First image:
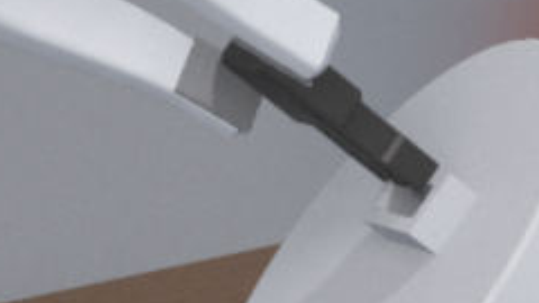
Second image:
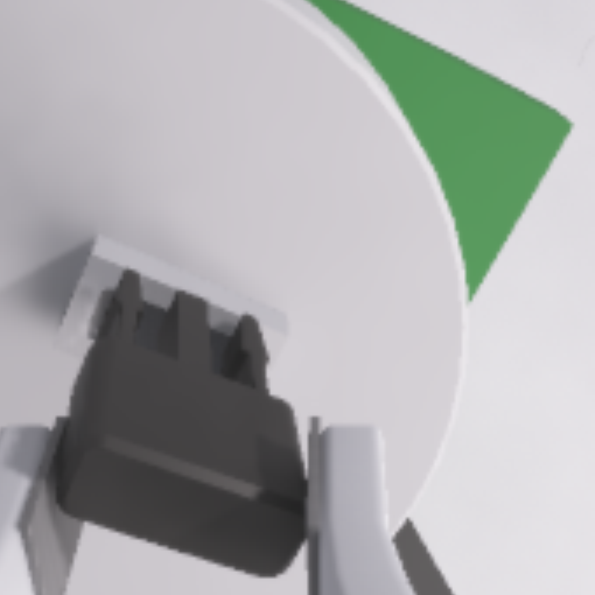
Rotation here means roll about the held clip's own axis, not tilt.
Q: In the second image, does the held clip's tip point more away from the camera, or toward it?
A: Away
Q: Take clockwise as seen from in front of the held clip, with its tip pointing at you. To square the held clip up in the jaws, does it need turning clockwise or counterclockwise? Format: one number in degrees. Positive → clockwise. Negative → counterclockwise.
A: 27
